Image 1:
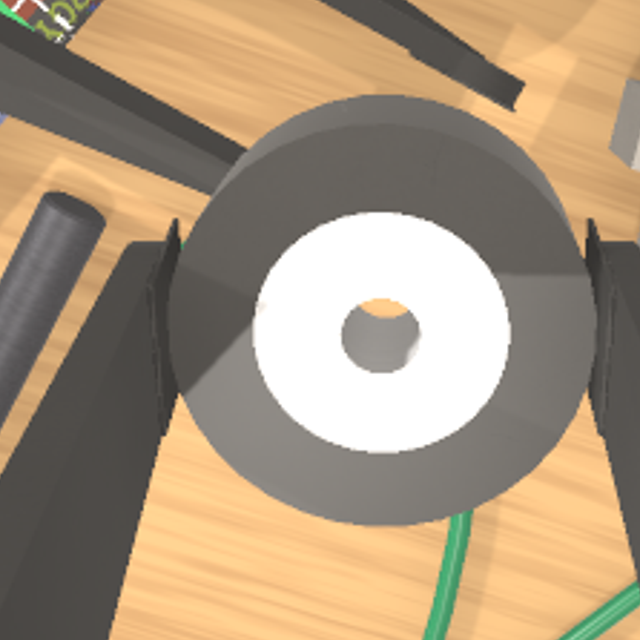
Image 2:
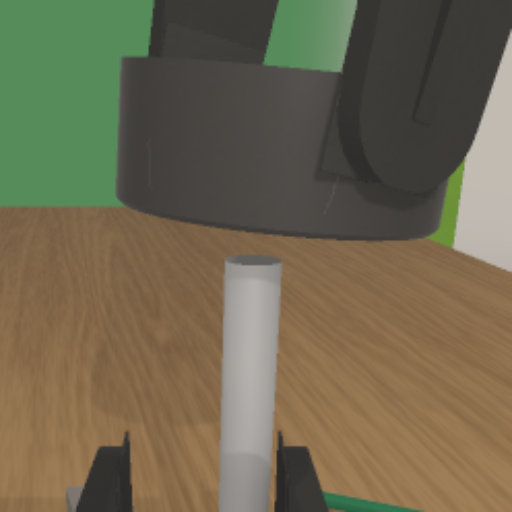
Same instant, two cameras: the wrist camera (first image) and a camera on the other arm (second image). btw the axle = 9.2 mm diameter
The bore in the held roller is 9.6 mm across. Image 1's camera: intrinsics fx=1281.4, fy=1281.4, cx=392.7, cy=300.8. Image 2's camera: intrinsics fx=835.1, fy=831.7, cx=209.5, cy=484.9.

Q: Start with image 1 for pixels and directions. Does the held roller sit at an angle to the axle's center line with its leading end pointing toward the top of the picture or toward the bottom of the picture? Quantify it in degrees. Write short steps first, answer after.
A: Leading end at (386, 283)
10 mm back along its center line: (383, 308)
If it were straight, that would be at (385, 303)
The difference has a component of 5.1 px toward the bottom of the picture
At about 7.68 px/mm, that's 5.1 / 7.68 = 0.7 mm
Its tail end leans asin(0.7 / 10) = 4° that way, so its leading end points toward the top of the picture
So: 4° up
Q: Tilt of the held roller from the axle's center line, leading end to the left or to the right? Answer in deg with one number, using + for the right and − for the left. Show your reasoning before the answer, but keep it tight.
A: Leading end at (386, 283)
10 mm back along its center line: (383, 308)
If it were straight, that would be at (385, 303)
The difference has a component of 2.0 px to the left
At about 7.96 px/mm, that's 2.0 / 7.96 = 0.3 mm
Its tail end leans asin(0.3 / 10) = 2° that way, so its leading end points to the right
So: +2
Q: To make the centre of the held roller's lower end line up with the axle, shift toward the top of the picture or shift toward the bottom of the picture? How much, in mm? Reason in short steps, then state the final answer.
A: Leading end at (386, 283), axle at (385, 243)
Gap along the axis ≈ 7.0 mm
Pushed straight on, it lands at (386, 271)
Its miss has a component of 27.5 px toward the bottom of the picture
Scale that way ≈ 7.06 px/mm
Offset = 27.5 / 7.06 = 3.9 mm
So: 3.9 mm up
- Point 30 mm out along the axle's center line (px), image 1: (384, 300)
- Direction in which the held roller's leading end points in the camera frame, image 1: [0.03, -0.32, 0.95]
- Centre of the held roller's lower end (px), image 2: (275, 213)
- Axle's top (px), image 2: (253, 260)
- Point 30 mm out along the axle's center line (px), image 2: (261, 50)
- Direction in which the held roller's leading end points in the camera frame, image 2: [-0.09, 0.90, 0.42]
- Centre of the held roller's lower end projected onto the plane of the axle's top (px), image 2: (273, 258)
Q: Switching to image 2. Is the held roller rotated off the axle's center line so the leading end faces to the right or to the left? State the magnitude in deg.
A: 4° left
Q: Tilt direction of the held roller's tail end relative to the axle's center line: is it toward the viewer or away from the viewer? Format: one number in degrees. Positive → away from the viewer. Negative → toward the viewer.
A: +1
